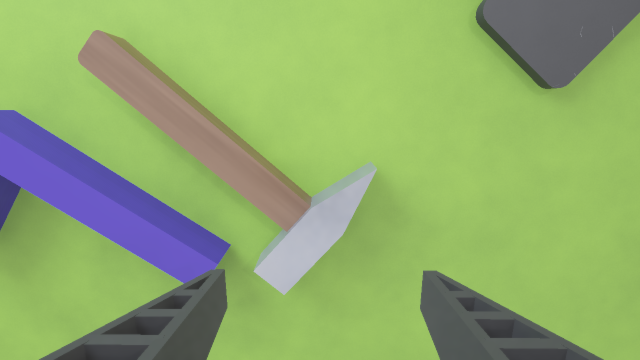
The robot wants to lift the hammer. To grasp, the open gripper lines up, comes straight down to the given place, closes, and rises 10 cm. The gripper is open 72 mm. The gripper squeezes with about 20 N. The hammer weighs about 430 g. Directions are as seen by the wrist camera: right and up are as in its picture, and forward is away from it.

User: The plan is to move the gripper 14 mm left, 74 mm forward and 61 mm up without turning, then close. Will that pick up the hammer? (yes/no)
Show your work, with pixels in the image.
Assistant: Open fingertips: [240, 145] and [359, 145]
Their height above the table: 14 mm
Way in: a finger hits the hammer at [239, 159].
Answer: no
